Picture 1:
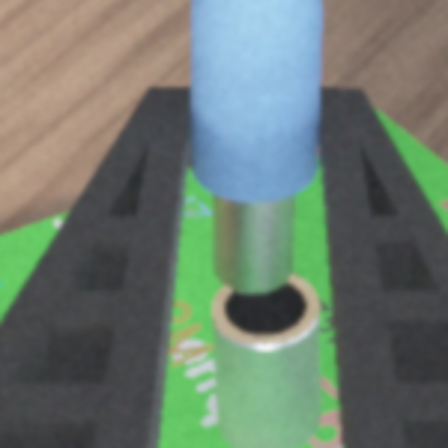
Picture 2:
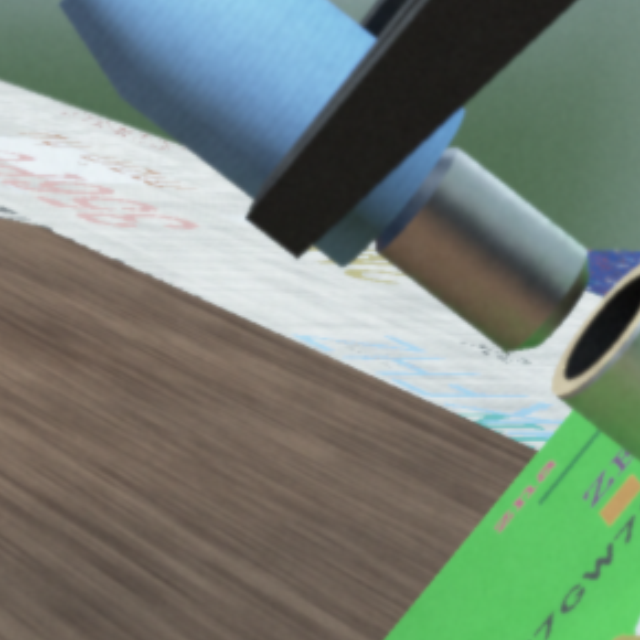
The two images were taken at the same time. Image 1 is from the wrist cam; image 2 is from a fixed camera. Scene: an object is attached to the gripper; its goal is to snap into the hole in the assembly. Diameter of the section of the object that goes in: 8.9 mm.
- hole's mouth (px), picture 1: [265, 306]
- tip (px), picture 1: [253, 276]
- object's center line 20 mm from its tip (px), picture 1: [255, 114]
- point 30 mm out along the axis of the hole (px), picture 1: [259, 65]
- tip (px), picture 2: [559, 312]
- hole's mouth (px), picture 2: [607, 326]
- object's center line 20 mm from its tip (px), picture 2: [331, 134]
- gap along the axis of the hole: 4 mm
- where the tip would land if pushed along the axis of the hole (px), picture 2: [598, 343]
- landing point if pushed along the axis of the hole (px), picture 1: [253, 302]
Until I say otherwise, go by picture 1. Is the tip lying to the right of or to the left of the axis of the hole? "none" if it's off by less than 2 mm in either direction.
none
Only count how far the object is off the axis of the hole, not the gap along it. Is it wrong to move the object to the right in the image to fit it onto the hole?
No
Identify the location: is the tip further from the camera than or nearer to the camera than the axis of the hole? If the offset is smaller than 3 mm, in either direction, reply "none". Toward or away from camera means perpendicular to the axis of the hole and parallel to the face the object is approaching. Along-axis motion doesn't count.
none
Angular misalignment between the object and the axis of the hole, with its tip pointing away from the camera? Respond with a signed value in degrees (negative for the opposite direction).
-1
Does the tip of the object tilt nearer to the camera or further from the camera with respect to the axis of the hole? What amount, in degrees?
1° nearer
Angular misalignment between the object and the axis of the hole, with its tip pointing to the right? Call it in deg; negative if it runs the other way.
-2
